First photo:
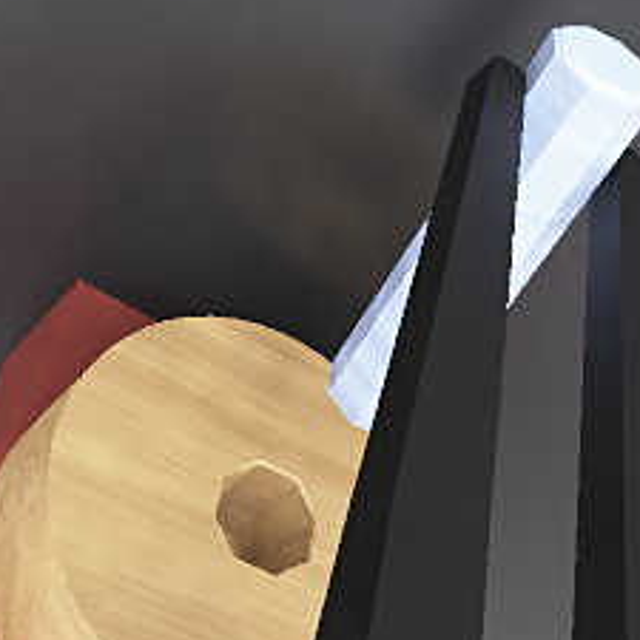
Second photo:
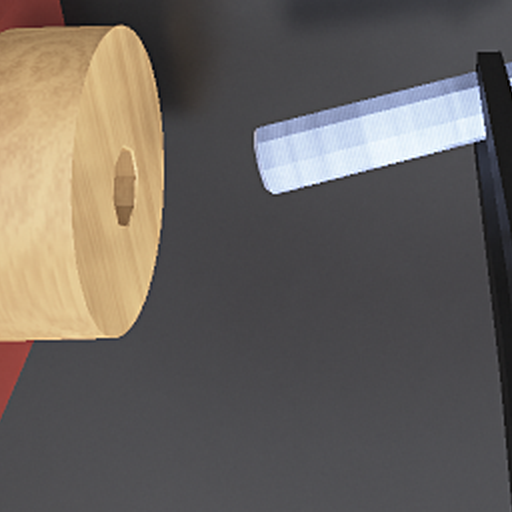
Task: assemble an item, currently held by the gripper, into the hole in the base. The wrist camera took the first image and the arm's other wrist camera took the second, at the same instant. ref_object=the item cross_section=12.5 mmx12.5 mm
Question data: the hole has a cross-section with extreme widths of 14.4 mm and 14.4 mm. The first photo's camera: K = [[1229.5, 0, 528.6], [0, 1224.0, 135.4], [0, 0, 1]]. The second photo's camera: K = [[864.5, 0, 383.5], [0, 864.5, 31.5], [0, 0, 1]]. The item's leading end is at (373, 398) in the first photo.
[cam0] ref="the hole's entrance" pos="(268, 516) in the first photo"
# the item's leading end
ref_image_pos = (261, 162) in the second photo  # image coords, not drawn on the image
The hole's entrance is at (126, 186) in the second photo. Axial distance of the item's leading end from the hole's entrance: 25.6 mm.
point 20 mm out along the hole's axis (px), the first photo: (355, 450)
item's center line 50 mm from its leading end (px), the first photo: (582, 99)
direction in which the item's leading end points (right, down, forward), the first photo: [-0.50, 0.74, 0.46]
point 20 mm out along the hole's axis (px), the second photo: (231, 183)
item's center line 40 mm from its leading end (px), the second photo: (460, 110)
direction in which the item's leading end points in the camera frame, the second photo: [-0.97, 0.25, -0.03]
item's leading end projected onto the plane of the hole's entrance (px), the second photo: (129, 166)
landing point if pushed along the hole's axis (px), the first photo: (262, 486)

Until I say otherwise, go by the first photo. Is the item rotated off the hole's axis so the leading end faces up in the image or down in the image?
down

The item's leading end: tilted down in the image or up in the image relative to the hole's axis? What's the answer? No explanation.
down

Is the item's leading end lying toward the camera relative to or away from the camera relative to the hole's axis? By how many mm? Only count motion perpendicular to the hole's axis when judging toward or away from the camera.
away, 2.1 mm

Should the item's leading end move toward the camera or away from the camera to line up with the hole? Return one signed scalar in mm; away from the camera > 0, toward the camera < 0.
-2.1

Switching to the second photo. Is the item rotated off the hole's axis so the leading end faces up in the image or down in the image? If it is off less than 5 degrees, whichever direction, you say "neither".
down

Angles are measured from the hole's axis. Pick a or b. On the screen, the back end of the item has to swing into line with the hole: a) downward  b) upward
a
